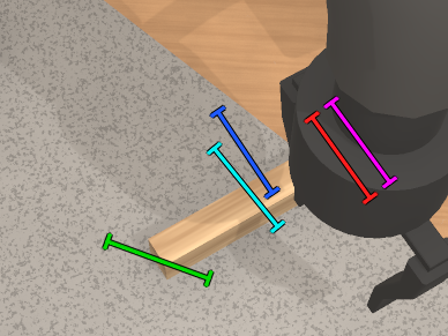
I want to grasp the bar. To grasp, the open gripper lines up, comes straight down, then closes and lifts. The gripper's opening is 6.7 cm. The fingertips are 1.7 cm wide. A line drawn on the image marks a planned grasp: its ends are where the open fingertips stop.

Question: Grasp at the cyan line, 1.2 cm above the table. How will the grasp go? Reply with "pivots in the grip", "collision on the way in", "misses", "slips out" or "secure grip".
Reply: secure grip
